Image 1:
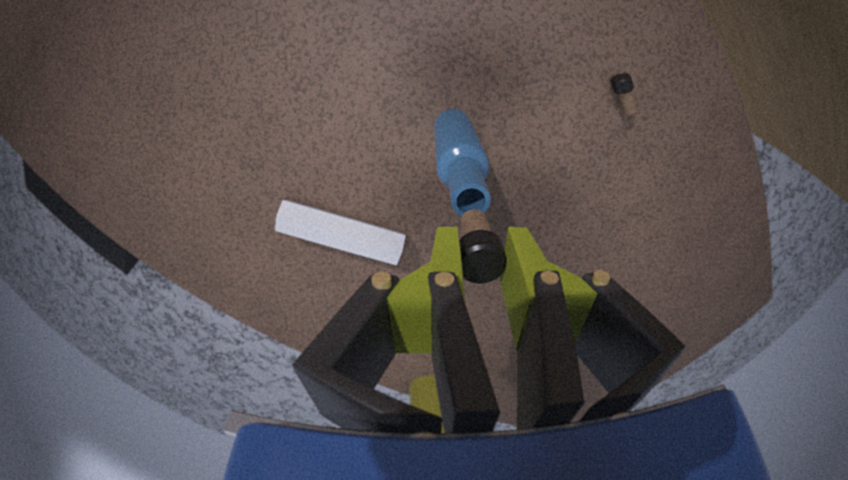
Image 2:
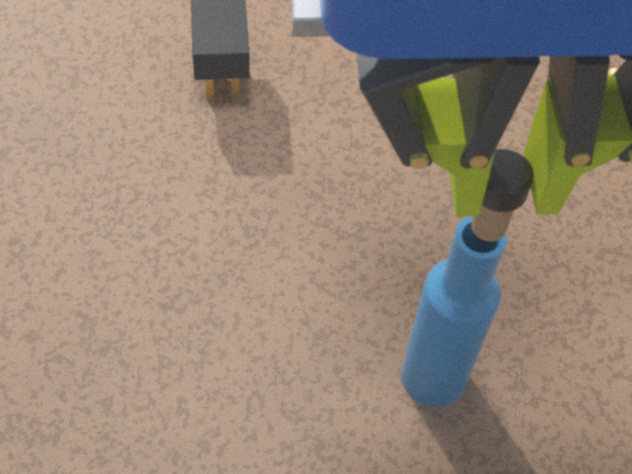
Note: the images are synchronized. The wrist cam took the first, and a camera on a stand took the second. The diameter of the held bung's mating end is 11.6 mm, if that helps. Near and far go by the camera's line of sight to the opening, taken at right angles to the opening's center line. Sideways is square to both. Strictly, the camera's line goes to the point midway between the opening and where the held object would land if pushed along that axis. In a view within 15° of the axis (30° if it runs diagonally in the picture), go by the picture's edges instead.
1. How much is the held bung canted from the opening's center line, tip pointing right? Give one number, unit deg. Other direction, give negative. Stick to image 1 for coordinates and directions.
1

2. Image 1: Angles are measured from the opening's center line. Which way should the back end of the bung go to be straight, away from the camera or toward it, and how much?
Away from the camera, 2 degrees.

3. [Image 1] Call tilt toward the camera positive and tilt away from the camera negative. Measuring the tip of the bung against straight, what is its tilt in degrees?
-2°

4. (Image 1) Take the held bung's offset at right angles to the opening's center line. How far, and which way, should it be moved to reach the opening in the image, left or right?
0.6 mm right

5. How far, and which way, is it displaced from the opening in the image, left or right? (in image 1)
0.6 mm left

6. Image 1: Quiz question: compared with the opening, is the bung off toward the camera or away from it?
Away from it
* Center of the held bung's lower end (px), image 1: (473, 221)
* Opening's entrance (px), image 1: (471, 201)
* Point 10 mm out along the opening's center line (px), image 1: (474, 214)
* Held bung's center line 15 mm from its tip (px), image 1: (478, 243)
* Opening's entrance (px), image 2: (480, 236)
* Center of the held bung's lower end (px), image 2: (488, 226)
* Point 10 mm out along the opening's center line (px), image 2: (487, 218)
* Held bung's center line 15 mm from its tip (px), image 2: (497, 196)
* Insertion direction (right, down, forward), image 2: [-0.04, 0.54, 0.84]
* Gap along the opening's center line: 10.3 mm
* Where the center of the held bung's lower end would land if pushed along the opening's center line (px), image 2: (482, 245)
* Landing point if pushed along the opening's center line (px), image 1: (470, 207)
